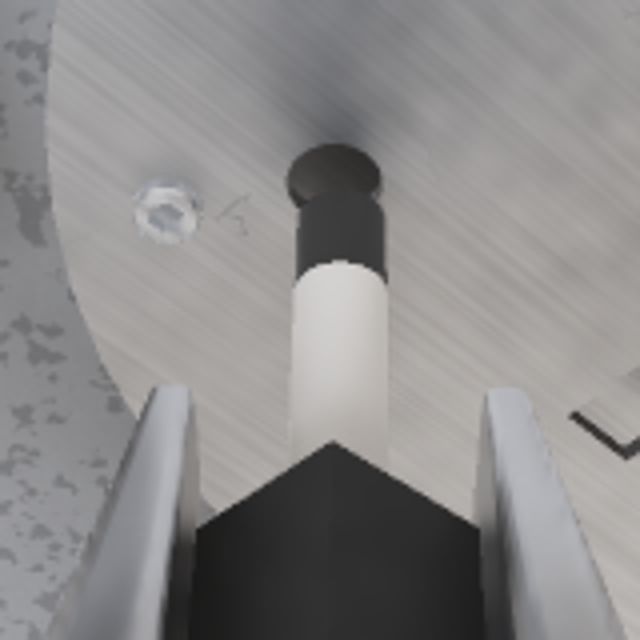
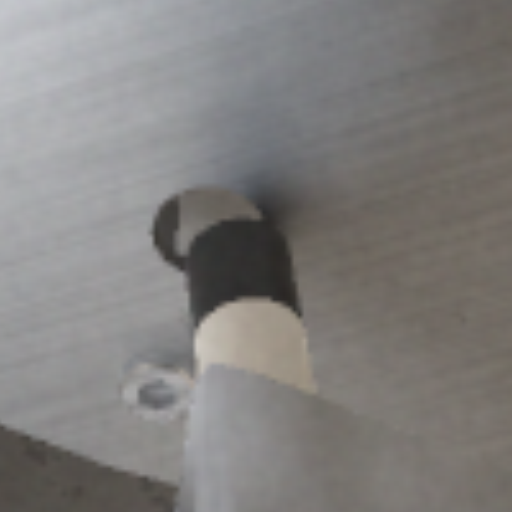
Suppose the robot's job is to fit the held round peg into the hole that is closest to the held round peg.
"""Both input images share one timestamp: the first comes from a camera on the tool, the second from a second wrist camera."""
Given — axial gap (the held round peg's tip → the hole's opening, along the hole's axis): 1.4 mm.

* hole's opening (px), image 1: [334, 183]
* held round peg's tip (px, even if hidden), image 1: [342, 214]
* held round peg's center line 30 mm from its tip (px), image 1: [336, 601]
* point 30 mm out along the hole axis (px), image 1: [329, 514]
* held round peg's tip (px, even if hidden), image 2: [236, 251]
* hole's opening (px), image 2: [208, 233]
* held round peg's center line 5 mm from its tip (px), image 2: [245, 311]
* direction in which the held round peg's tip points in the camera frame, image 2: [-0.12, -0.67, 0.73]
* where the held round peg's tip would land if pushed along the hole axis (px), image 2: [237, 235]
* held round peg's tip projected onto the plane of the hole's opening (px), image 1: [342, 202]
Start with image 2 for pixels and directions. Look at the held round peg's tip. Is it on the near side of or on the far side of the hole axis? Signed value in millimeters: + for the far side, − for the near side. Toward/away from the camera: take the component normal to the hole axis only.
0
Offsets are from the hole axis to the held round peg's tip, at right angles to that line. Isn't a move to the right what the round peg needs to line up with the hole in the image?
No
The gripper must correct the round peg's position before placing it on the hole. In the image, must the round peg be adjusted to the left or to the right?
To the left
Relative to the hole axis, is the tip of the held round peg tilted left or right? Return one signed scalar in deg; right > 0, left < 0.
-7
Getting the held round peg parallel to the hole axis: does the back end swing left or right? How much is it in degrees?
left, 7°
